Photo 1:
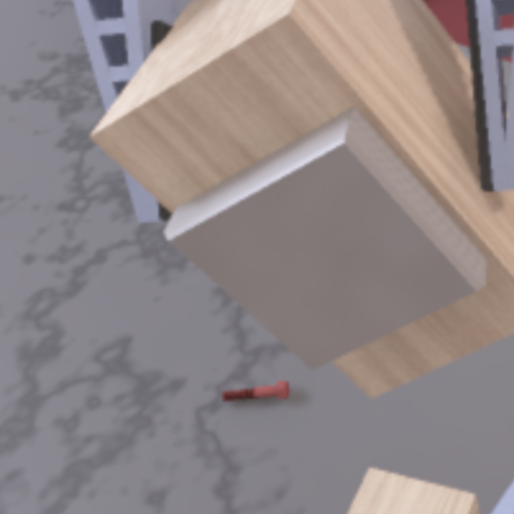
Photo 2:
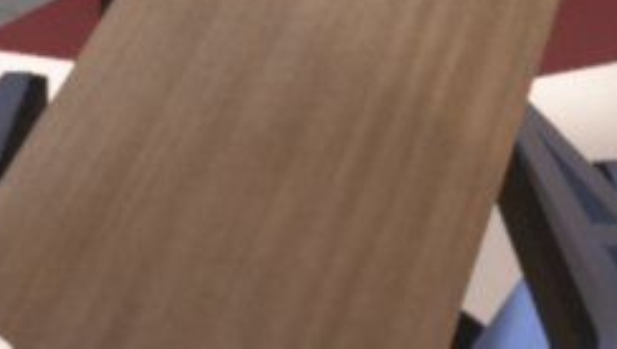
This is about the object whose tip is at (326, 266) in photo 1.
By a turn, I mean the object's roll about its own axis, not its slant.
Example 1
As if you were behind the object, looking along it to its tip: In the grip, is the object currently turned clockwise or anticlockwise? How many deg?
26° clockwise

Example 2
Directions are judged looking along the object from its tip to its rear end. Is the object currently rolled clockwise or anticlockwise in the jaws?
anticlockwise

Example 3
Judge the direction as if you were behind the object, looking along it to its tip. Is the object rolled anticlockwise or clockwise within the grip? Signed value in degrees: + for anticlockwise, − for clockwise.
-26
